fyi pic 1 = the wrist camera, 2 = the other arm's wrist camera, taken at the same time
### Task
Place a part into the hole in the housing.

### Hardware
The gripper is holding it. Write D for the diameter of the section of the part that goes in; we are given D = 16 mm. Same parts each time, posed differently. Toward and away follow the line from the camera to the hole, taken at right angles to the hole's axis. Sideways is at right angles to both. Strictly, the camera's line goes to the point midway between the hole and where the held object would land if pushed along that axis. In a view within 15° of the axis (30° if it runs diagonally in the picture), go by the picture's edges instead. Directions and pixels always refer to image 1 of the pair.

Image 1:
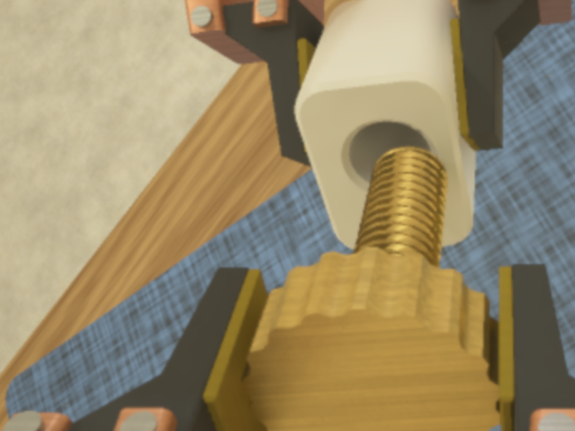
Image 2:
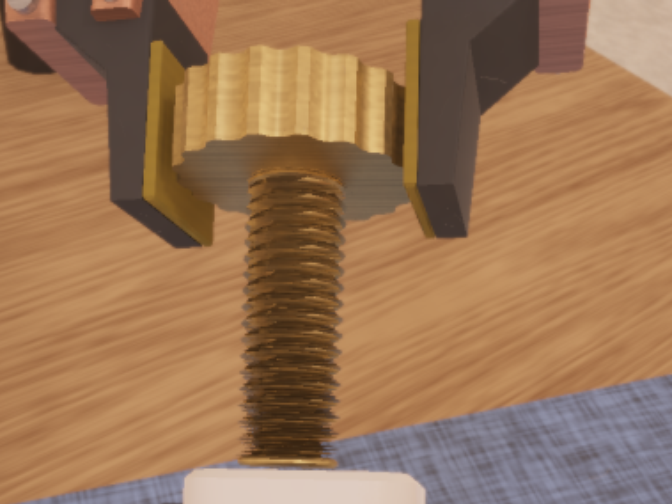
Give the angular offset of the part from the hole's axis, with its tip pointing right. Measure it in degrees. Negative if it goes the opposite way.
1

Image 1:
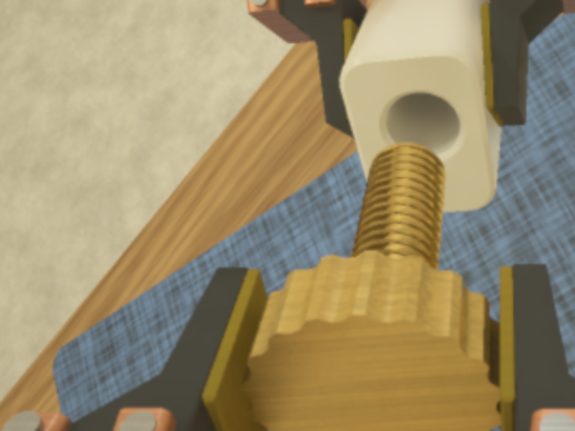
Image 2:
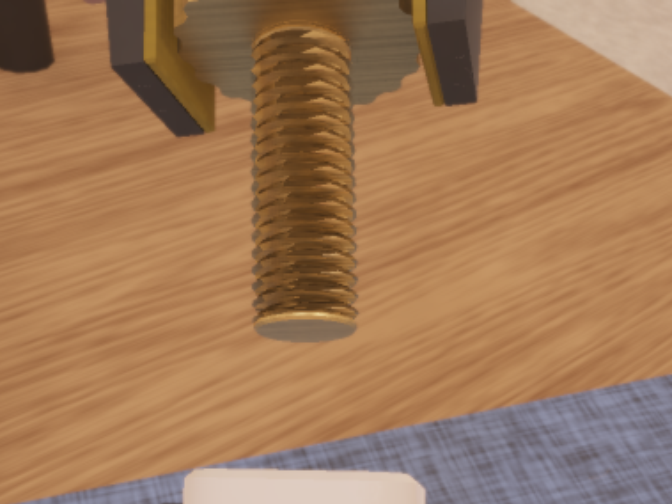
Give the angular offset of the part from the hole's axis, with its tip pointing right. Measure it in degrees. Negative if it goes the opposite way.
-3

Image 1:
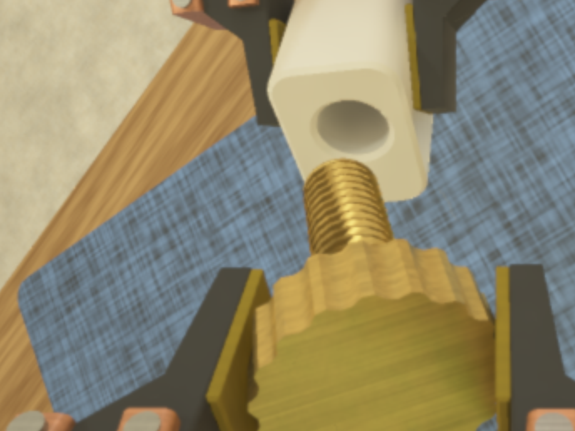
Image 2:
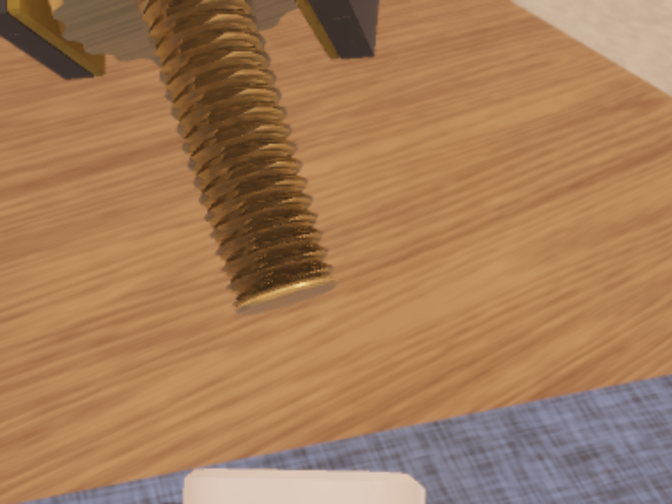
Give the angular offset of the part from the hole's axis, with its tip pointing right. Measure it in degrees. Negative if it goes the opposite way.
-12

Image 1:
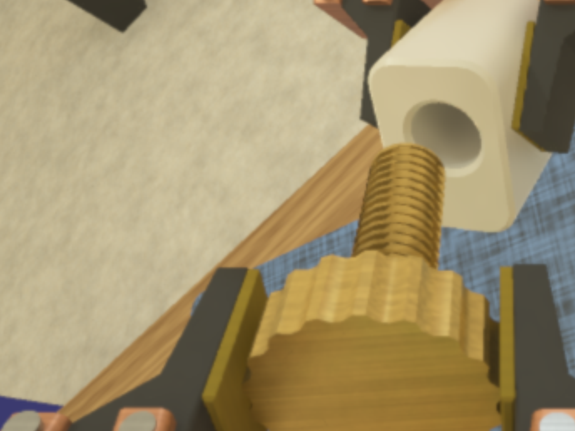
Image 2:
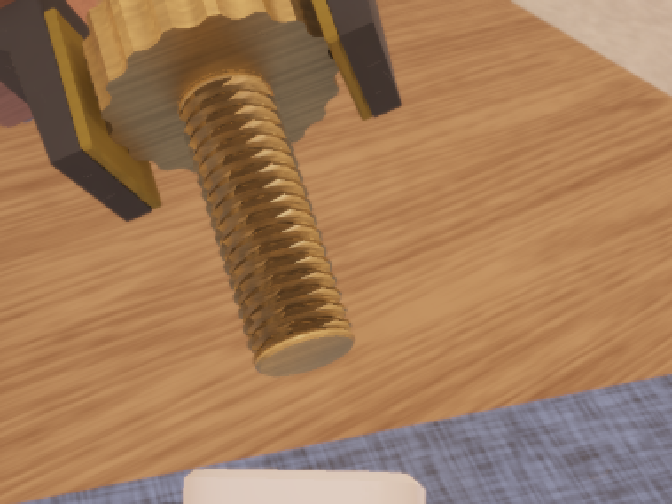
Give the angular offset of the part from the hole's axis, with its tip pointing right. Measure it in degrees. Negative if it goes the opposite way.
-18
